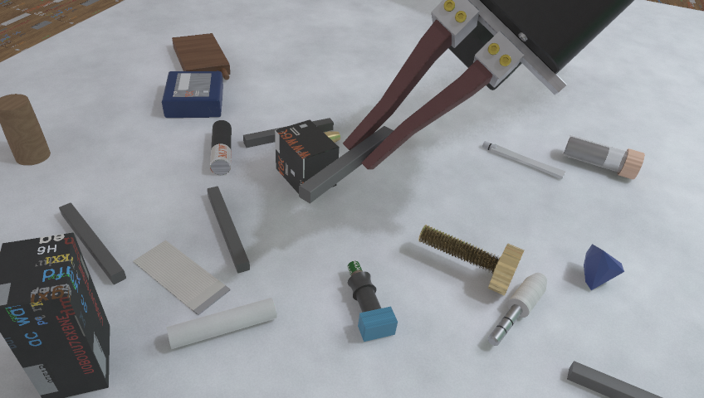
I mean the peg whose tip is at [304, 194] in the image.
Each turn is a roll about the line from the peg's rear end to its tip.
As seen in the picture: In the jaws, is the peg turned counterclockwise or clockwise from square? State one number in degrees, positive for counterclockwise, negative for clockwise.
25.6

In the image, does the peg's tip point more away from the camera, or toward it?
toward
